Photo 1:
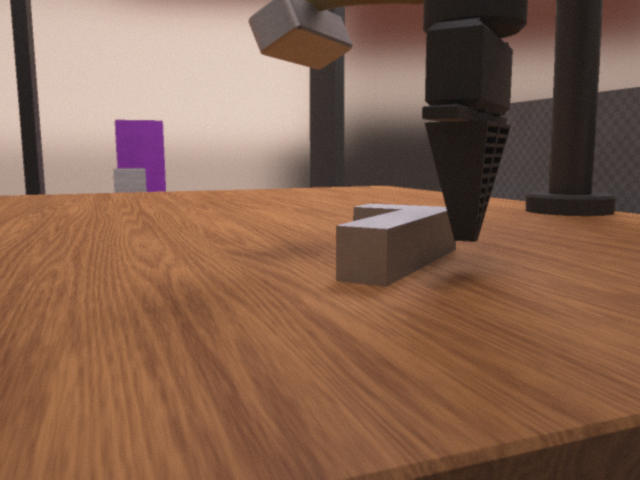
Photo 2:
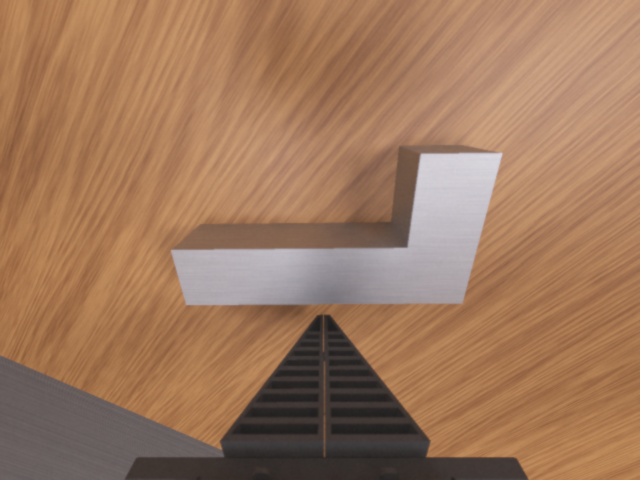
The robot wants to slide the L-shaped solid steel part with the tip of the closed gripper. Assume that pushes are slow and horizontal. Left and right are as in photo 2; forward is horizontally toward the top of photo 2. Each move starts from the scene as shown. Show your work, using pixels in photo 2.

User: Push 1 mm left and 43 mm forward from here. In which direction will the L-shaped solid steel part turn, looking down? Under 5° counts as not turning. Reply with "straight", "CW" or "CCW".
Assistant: Center of mass: [346, 247]
Path: [323, 323] to [323, 249]
Looking along the push, its line passes 11 mm left of the center of mass.
Pushing on the left turns it clockwise.
Answer: CW

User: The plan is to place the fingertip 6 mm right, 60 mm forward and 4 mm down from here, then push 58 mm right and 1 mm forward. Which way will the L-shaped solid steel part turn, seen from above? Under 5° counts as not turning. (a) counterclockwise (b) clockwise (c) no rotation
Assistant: Center of mass: [346, 247]
Path: [339, 211] to [473, 209]
Looking along the push, its line passes 17 mm left of the center of mass.
Pushing on the left turns it clockwise.
Answer: b

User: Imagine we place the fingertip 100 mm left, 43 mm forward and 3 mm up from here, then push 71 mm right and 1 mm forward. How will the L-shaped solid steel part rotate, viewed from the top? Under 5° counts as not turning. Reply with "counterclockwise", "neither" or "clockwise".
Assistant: Center of mass: [346, 247]
Path: [99, 252] to [258, 250]
Looking along the push, its line passes 1 mm left of the center of mass.
That leaves almost no lever to turn it.
Answer: neither

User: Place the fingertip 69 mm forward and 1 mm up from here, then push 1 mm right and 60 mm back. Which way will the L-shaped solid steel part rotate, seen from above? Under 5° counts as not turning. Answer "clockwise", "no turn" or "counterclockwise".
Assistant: Center of mass: [346, 247]
Path: [325, 194] to [326, 310]
Looking along the push, its line passes 9 mm right of the center of mass.
Pushing on the right turns it counterclockwise.
Answer: counterclockwise

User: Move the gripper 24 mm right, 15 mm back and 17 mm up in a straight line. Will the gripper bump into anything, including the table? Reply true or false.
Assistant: Path of the gripper's tip: [323, 323] to [373, 371]
Height above the table: 16 mm to 33 mm
Nothing is in the way.
Answer: false
